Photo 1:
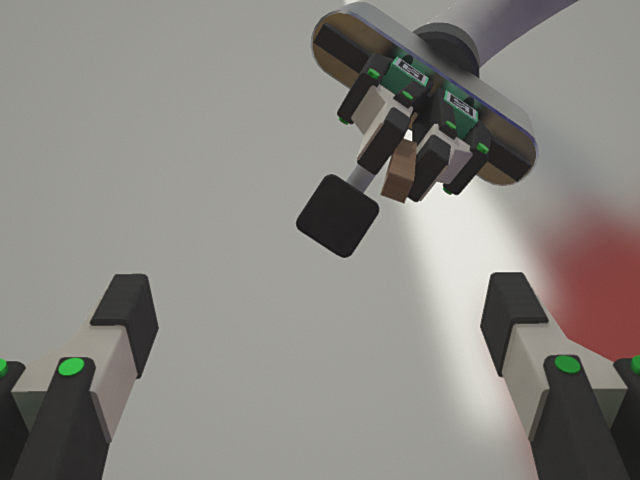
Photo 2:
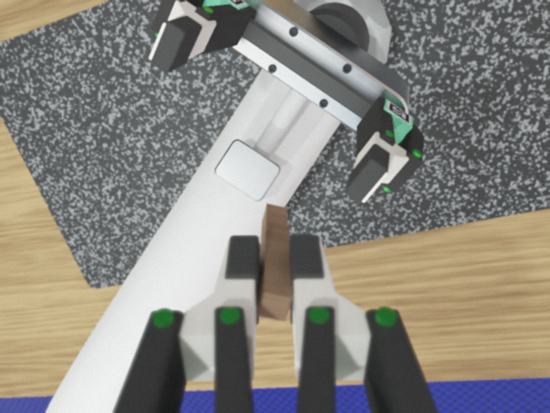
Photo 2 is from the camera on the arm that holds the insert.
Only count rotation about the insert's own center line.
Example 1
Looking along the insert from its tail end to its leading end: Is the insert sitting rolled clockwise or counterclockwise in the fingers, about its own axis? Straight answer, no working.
Clockwise

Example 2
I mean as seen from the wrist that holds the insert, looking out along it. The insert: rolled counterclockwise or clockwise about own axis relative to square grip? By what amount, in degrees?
14° clockwise
